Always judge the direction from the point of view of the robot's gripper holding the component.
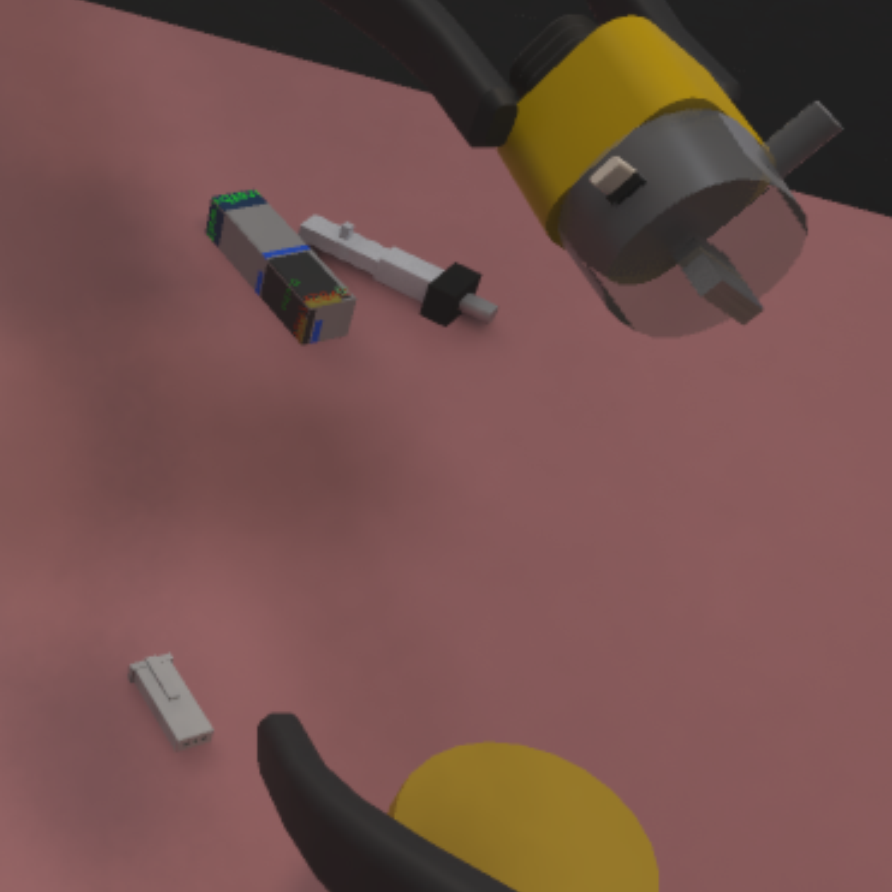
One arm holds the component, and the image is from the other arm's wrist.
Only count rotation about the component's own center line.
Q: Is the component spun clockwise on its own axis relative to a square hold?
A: no
